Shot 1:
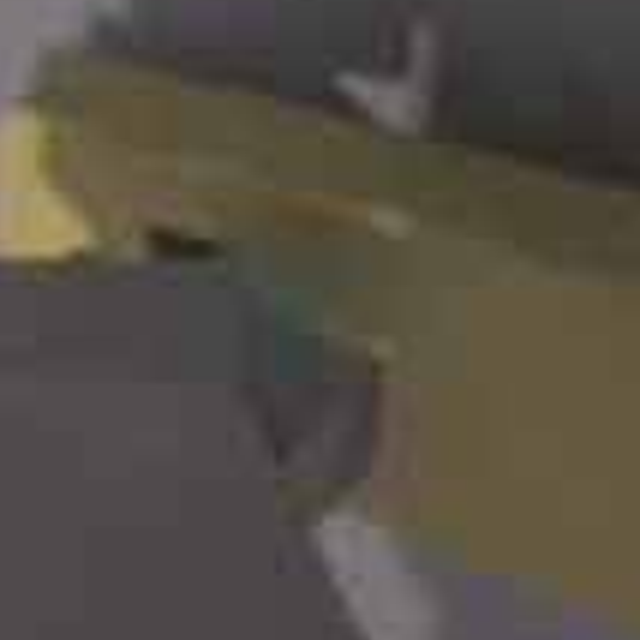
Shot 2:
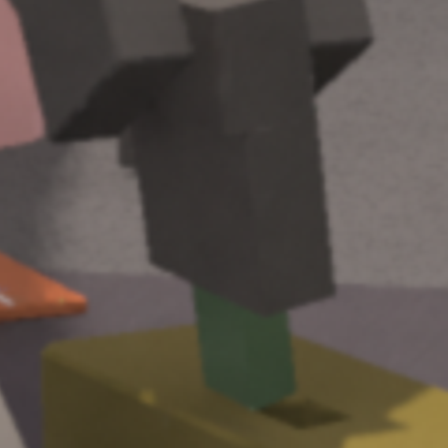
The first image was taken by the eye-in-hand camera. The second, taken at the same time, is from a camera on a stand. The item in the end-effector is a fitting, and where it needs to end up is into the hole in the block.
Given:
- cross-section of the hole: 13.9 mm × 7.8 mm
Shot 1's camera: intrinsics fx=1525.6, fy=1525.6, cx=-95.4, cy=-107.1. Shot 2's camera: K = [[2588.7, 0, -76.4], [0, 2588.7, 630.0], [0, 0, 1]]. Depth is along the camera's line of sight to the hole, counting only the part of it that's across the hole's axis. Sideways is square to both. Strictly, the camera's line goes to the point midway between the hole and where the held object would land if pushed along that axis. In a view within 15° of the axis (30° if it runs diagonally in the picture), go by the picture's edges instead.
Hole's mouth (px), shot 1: (205, 277)
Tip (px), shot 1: (287, 295)
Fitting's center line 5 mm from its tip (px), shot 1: (265, 312)
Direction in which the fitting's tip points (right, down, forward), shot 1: [0.62, -0.12, 0.78]
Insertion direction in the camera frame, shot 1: [0.58, -0.29, 0.76]
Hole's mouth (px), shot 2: (300, 412)
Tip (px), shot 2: (252, 391)
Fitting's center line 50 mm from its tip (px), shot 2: (207, 11)
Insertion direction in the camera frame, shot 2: [0.03, 0.95, 0.32]
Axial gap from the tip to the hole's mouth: 1 mm
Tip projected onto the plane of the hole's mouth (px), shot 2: (252, 399)
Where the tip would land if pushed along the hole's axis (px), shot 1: (291, 290)

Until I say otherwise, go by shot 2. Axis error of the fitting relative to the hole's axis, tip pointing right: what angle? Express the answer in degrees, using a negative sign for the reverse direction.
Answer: 7

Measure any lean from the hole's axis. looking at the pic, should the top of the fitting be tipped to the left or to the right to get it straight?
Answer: right

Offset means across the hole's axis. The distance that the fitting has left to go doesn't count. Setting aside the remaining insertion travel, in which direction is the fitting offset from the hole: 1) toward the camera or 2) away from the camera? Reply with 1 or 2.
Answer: 2

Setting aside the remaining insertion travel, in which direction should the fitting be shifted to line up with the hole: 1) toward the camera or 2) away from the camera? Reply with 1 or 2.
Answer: 1

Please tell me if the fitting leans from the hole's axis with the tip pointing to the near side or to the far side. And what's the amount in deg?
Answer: Far side, 7 degrees

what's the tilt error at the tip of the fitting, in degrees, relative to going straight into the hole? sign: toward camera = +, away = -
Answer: -7°

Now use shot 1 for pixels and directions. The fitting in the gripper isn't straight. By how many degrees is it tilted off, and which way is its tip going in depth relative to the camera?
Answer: 7°, tip away from the camera

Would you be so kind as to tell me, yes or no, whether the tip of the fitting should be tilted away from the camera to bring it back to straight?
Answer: No
